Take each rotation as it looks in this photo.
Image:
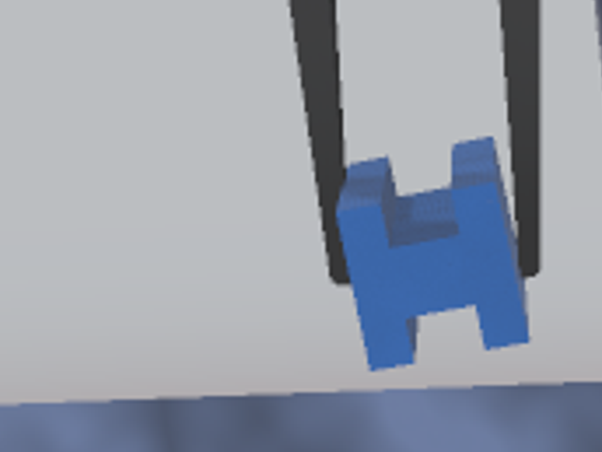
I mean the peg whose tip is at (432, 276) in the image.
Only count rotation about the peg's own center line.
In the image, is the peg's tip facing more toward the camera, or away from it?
Toward

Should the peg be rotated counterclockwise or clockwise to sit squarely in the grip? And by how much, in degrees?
8° clockwise

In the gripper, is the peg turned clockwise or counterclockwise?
Counterclockwise
